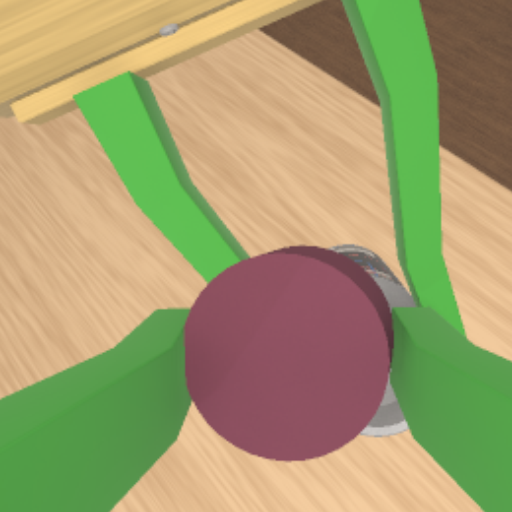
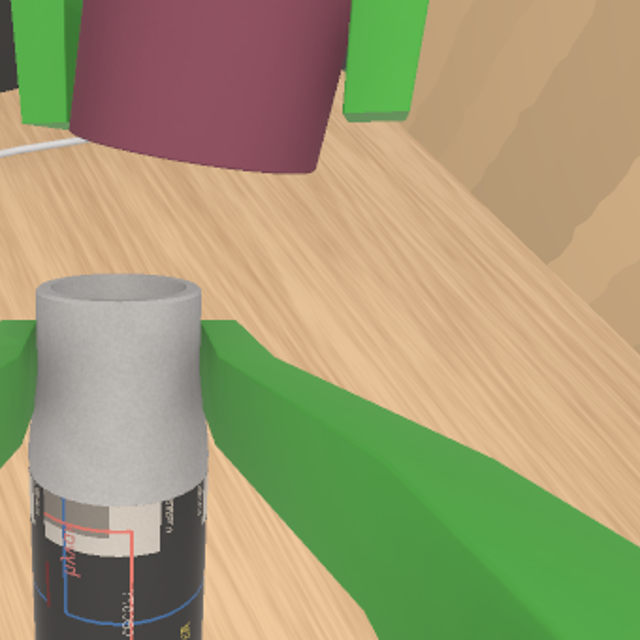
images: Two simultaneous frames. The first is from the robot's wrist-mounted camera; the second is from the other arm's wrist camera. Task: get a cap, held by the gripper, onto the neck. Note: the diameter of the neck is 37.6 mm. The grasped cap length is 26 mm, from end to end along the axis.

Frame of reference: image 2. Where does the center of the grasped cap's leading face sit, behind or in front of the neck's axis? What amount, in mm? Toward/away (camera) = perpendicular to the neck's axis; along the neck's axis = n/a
In front, 27 mm

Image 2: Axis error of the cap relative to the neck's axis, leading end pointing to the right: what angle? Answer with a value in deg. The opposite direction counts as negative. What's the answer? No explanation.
-8.6

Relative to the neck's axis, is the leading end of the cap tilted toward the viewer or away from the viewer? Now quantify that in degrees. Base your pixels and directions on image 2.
Away, 8.2°

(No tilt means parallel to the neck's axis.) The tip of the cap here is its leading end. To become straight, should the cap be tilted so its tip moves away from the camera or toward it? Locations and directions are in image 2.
It should be tilted so its tip moves toward the camera.

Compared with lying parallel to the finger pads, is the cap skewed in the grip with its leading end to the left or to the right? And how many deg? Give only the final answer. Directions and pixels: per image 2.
Left, 10.9°
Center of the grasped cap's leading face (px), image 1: [304, 334]
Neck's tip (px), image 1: [379, 377]
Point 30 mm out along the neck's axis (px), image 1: [395, 419]
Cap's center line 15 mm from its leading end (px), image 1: [292, 348]
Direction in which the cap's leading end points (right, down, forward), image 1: [0.18, -0.14, 0.97]
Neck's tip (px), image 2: [118, 285]
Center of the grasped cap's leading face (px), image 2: [190, 148]
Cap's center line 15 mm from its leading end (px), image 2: [207, 55]
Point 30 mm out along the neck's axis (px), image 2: [118, 148]
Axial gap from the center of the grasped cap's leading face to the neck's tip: 29 mm
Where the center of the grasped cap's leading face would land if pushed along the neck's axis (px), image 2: [186, 312]
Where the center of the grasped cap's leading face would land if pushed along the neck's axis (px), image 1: [302, 306]

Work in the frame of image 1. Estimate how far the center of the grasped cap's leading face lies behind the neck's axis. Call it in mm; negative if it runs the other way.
-26
